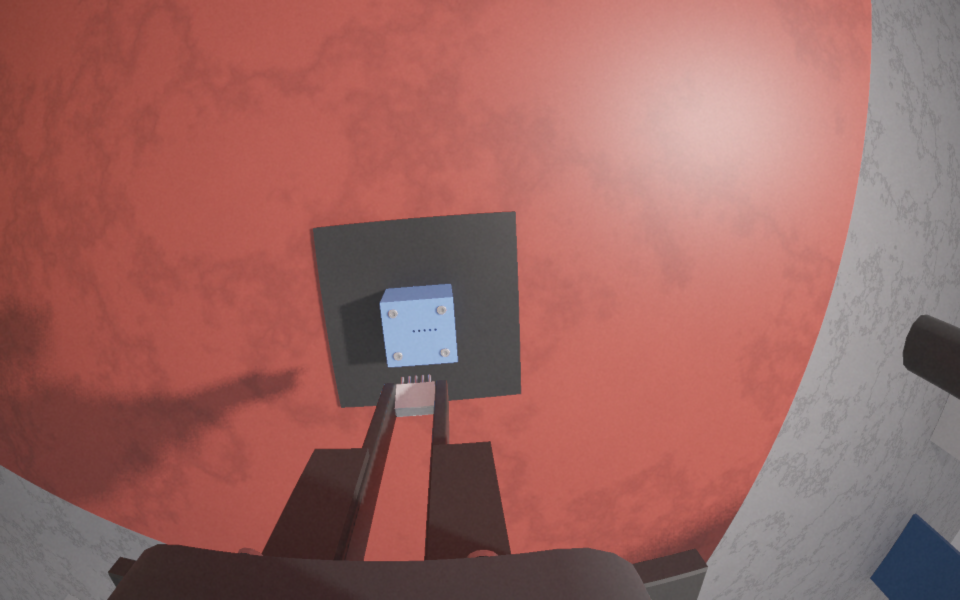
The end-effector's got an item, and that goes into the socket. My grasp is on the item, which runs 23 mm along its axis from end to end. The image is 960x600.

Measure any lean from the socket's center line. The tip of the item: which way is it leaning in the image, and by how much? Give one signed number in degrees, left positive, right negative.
2°
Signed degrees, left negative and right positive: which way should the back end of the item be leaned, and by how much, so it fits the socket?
-2°
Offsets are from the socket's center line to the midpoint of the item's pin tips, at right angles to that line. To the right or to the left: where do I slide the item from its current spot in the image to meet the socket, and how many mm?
To the right, 1.8 mm
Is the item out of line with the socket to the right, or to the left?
left
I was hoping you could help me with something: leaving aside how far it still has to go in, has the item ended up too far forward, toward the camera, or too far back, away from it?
back
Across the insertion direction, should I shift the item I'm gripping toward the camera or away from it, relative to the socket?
I should shift it toward the camera.
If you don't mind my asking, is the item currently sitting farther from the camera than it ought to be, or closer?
farther
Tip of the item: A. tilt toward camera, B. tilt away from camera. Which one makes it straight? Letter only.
B
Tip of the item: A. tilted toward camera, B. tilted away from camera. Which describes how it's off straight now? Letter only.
A
